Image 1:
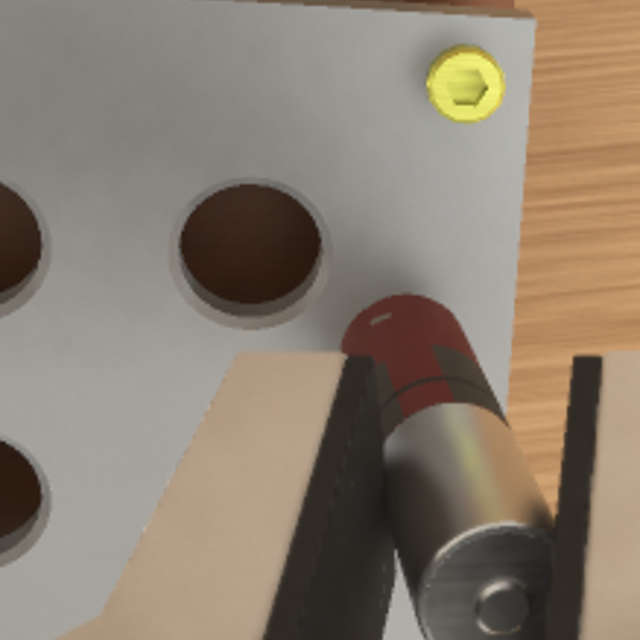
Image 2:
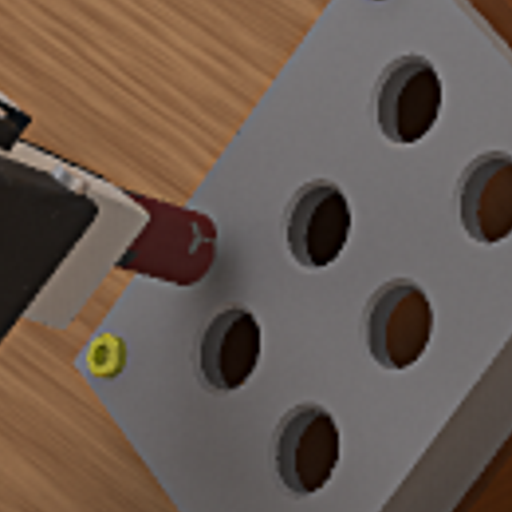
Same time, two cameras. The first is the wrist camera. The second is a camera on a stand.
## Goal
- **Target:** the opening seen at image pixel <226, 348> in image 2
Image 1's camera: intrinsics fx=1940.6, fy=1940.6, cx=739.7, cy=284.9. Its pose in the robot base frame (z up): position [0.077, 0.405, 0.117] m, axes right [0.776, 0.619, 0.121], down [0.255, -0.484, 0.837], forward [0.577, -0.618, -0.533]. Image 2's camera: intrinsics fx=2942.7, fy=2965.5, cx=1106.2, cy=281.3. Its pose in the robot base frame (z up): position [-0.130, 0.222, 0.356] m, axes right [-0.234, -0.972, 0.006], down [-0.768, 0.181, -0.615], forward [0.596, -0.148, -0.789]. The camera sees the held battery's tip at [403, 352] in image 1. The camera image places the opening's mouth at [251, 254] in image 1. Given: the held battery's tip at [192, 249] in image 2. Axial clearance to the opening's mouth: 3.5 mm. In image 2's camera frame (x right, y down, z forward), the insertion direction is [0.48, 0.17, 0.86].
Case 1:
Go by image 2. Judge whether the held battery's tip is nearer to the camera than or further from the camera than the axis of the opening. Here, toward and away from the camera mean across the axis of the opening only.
further

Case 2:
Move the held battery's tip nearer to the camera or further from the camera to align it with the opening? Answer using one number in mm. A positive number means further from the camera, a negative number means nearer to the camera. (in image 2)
-7.2

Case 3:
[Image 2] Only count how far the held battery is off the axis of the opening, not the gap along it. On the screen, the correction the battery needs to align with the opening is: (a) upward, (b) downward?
(b) downward

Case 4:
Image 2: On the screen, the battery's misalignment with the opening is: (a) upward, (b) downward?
(a) upward

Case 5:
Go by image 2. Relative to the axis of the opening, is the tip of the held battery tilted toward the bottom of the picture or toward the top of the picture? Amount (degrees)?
down, 2°

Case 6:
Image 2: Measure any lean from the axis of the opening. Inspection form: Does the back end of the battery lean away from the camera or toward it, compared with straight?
The back end leans 3° away from the camera.

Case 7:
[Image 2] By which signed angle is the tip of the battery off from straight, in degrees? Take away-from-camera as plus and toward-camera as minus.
-3°
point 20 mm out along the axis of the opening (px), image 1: [253, 336]
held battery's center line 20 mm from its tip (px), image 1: [440, 448]
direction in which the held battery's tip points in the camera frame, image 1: [-0.29, -0.32, 0.90]
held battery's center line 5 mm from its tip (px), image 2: [165, 241]
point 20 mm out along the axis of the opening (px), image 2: [115, 324]
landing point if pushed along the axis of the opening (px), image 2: [211, 254]
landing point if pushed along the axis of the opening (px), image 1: [399, 338]
